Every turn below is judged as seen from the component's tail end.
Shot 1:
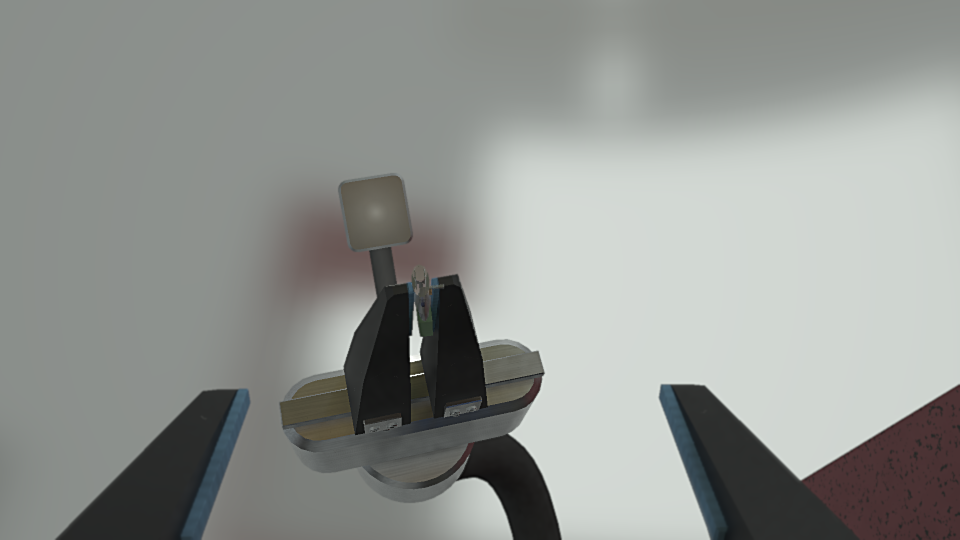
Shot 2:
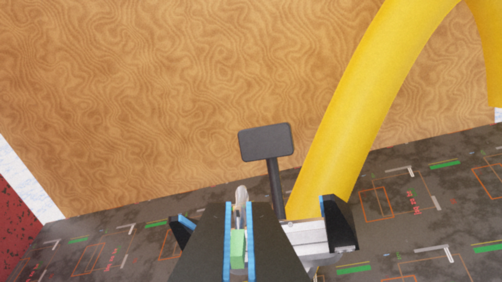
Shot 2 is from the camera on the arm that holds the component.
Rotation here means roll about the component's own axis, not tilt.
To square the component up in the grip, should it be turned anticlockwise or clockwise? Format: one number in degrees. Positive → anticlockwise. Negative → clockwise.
-6
